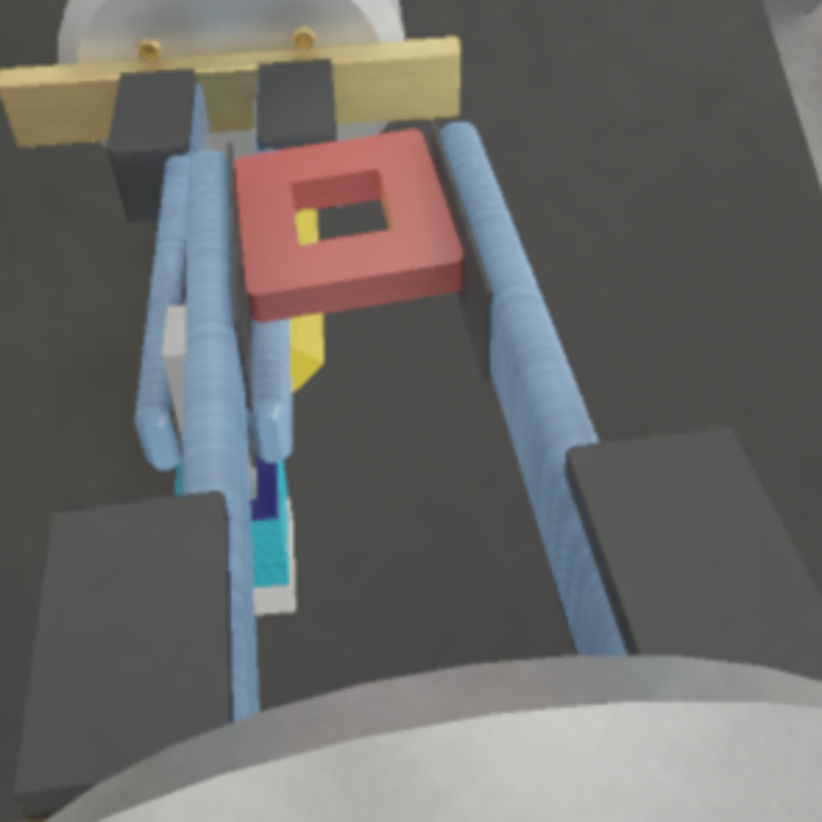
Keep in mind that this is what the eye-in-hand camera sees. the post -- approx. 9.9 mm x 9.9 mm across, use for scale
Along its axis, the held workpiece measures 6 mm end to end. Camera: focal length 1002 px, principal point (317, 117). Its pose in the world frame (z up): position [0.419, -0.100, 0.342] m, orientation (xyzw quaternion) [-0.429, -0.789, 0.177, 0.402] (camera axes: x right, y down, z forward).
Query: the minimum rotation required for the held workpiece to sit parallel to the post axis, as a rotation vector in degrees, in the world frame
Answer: [-1, -3, -2]
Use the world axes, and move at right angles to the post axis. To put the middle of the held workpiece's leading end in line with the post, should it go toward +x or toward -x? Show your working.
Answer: Move to the right ≈ -23.0 mm, along [-0.43, 0.74, 0.52]
Move further from the camera ≈ 0.5 mm, along [-0.90, -0.37, -0.22]
x: -23.0 × -0.43 + 0.5 × -0.9 = 9.4 mm
Answer: +x
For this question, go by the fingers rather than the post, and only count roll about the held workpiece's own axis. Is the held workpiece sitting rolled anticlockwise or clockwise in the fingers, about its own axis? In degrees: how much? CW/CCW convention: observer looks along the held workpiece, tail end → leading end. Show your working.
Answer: Across its leading end, its midline runs from (246, 251) to (442, 219)
Square in the fingers, that would run from (246, 249) to (442, 221)
So it's rolled about 2° anticlockwise
Answer: Anticlockwise, 2 degrees
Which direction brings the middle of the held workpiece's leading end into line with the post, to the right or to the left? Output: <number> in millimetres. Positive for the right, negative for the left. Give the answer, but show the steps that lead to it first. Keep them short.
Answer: Leading end at (344, 235), post at (197, 327)
Gap along the axis ≈ 14.5 mm
Pushed straight on, it lands at (349, 307)
Its miss has a component of 153.3 px to the right
Scale that way ≈ 6.66 px/mm
Offset = 153.3 / 6.66 = 23.0 mm
Answer: -23.0
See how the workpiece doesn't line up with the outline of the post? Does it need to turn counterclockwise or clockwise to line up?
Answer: clockwise
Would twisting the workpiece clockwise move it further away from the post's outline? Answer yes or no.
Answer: No
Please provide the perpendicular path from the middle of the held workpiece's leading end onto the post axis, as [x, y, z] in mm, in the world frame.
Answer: [9.5, -17.2, -12.0]
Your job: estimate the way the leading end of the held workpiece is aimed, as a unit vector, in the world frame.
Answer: [-0.08, 0.57, -0.82]
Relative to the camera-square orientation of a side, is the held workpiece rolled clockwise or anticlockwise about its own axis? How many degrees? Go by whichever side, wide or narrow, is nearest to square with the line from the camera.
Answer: Anticlockwise, 4 degrees
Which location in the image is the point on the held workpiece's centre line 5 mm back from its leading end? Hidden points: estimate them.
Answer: (341, 209)
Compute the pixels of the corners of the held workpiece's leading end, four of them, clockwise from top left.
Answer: (240, 186), (421, 157), (466, 291), (253, 326)
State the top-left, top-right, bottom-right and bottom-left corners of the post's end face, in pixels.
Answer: (167, 307), (231, 301), (230, 349), (162, 355)
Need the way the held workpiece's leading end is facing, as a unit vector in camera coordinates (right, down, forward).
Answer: [0.10, 0.79, 0.60]
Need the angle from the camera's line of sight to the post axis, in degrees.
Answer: 45 degrees
